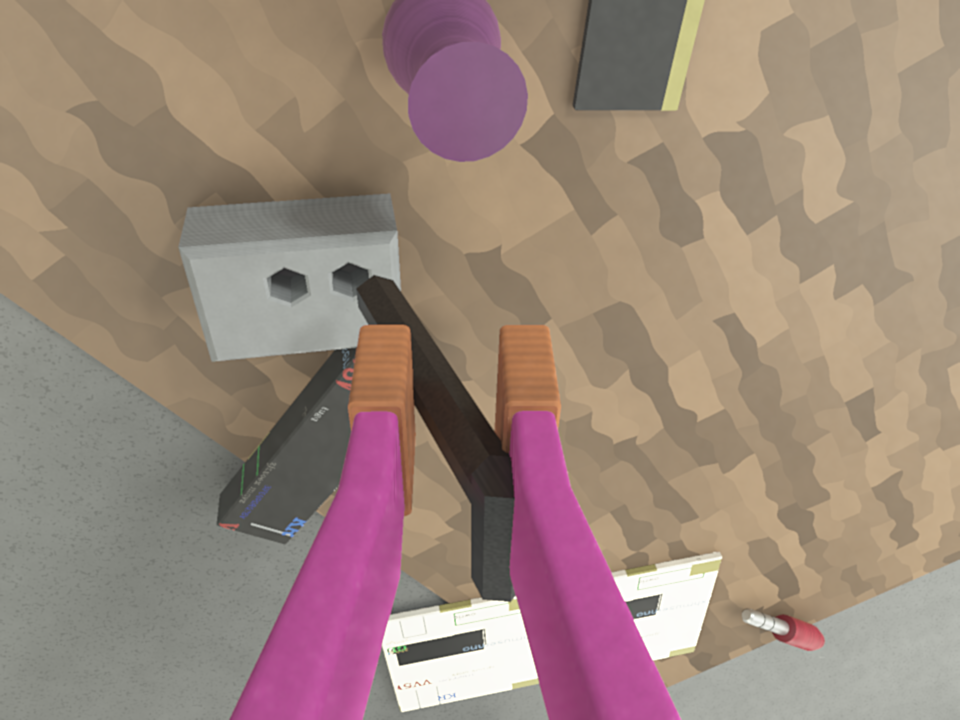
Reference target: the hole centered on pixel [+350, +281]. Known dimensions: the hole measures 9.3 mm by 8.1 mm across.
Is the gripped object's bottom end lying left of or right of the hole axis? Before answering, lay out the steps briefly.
Tip at (374, 292), hole at (350, 281)
Gap along the axis ≈ 15.4 mm
Pushed straight in, it lands at (369, 250)
Its miss has a component of 21.9 px right
Scale that way ≈ 4.72 px/mm
Offset = 21.9 / 4.72 = 4.6 mm
So: right
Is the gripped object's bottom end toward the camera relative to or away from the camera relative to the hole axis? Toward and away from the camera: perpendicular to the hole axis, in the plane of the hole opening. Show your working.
Tip at (374, 292), hole at (350, 281)
Gap along the axis ≈ 15.4 mm
Pushed straight in, it lands at (369, 250)
Its miss has a component of 30.0 px toward the camera
Scale that way ≈ 3.94 px/mm
Offset = 30.0 / 3.94 = 7.6 mm
So: toward
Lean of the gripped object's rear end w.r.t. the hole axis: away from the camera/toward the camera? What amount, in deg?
toward, 2°
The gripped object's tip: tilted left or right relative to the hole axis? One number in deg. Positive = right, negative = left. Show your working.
Tip at (374, 292)
50 mm back along its center line: (481, 464)
If it were straight, that would be at (400, 491)
The difference has a component of 84.2 px right
At about 6.83 px/mm, that's 84.2 / 6.83 = 12.3 mm
Its rear end leans asin(12.3 / 50) = 14° that way, so its tip points left
So: -14
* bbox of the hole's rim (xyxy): [331, 264, 370, 298]
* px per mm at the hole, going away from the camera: 3.8
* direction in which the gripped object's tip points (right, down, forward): [-0.42, -0.57, 0.70]
